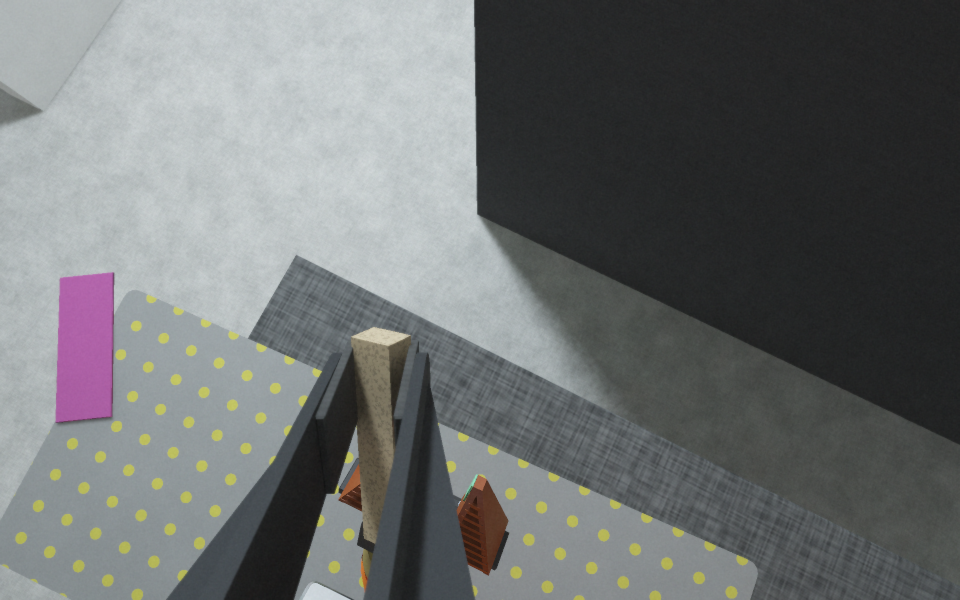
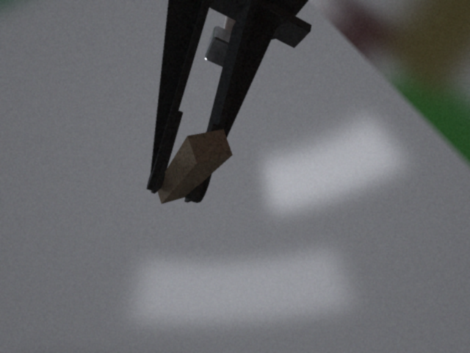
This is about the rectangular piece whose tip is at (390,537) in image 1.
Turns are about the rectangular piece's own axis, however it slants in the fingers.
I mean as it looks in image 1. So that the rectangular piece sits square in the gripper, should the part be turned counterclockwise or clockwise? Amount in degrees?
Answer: Counterclockwise, 31 degrees
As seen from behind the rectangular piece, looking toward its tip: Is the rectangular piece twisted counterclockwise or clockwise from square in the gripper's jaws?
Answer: Clockwise
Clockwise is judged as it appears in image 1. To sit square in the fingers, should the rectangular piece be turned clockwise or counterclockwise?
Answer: Counterclockwise
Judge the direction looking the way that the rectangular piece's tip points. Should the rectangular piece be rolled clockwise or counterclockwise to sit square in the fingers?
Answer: Counterclockwise
